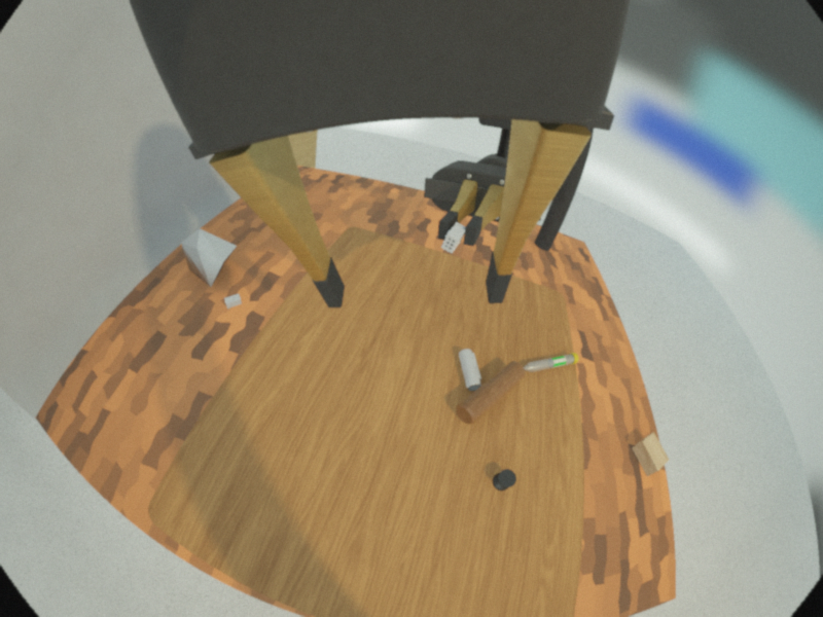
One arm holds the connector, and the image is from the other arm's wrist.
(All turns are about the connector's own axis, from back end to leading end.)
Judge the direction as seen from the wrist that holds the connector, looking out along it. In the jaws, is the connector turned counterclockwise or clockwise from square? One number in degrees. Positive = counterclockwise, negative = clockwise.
18
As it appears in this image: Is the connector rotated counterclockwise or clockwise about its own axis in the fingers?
clockwise
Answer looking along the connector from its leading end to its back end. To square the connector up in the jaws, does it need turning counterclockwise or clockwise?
counterclockwise
